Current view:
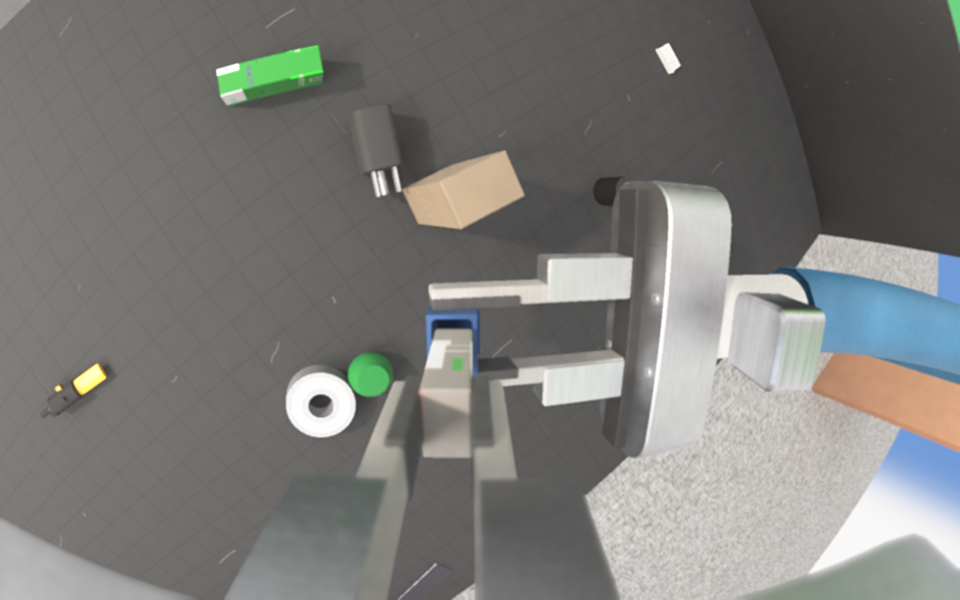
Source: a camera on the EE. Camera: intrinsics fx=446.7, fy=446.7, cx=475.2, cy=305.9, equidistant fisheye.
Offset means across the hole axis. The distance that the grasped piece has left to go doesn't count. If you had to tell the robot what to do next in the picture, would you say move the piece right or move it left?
I'd say move it left.
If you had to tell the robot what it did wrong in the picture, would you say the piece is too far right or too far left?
I'd say it's too far right.
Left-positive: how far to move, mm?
1.2 mm
